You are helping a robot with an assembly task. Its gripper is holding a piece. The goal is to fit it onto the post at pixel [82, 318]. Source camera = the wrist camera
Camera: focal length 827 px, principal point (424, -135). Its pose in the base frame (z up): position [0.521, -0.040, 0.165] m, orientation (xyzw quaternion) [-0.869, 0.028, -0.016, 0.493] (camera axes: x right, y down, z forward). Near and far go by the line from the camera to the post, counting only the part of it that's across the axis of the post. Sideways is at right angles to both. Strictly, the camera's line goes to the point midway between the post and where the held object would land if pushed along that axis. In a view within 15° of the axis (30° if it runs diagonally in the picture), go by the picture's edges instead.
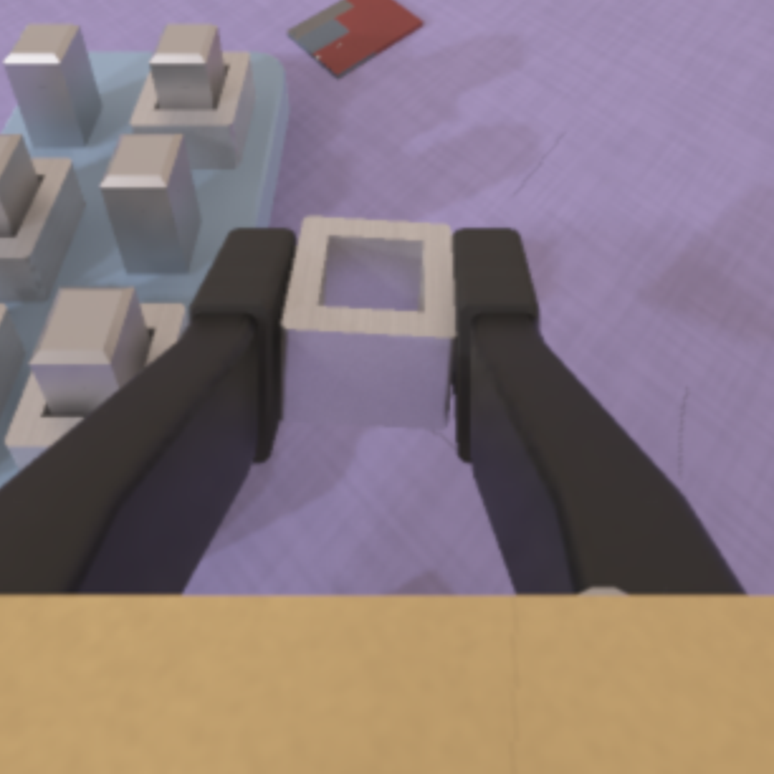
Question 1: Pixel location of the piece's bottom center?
(367, 358)

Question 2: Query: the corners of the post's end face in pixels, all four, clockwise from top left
(63, 289), (122, 289), (102, 350), (39, 350)

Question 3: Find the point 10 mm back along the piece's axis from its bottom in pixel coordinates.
(372, 297)

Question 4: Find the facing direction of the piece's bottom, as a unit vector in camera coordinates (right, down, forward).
[-0.08, 0.97, 0.22]

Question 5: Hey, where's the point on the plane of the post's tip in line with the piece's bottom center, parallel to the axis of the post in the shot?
(368, 374)

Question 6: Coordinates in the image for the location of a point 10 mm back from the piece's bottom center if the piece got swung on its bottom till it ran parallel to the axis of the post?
(364, 317)

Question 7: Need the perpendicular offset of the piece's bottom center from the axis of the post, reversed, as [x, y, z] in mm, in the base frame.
[-43.2, 11.0, 0.0]

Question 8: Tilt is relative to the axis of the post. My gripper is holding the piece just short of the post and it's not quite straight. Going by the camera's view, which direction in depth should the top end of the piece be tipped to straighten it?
Toward the camera

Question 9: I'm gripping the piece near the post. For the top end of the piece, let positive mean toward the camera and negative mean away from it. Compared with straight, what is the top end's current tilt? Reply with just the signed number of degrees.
-15

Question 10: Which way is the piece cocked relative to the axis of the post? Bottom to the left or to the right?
Left

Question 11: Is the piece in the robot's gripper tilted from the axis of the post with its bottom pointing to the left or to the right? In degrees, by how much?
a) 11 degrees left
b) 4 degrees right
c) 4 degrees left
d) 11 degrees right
a

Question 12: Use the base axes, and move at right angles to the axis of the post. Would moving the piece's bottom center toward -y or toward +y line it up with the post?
+y

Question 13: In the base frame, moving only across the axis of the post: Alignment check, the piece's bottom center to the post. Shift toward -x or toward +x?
-x

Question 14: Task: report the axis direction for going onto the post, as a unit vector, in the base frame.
[0.00, 0.00, -1.00]

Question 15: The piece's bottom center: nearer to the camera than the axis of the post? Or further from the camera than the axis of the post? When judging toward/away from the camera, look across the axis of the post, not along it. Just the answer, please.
Nearer

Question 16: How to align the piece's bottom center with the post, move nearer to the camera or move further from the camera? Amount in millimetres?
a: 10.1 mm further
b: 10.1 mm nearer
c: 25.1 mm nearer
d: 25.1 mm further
d
